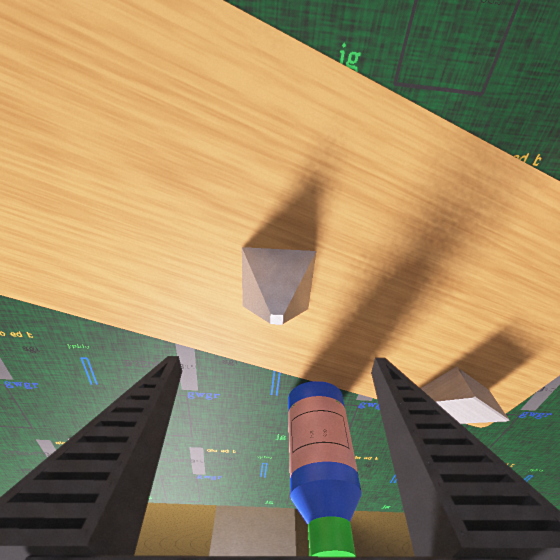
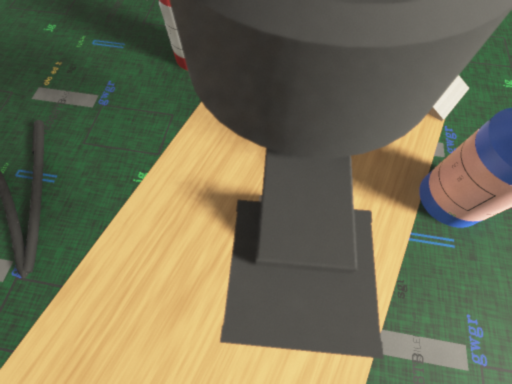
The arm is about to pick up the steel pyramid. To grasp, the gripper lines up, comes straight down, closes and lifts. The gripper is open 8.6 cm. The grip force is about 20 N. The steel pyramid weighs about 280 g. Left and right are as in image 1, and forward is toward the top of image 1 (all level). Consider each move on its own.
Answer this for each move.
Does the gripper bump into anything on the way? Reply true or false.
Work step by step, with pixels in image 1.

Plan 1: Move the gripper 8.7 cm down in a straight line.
Path of the gripper's tip: (277, 364) to (278, 265)
Height above the table: 7.9 cm to -0.8 cm
After 7.9 cm, a finger hits the table at (343, 265).
Answer: true

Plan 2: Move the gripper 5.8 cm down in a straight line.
Path of the gripper's tip: (277, 364) to (277, 289)
Height above the table: 7.9 cm to 2.1 cm
Nothing is in the way.
Answer: false
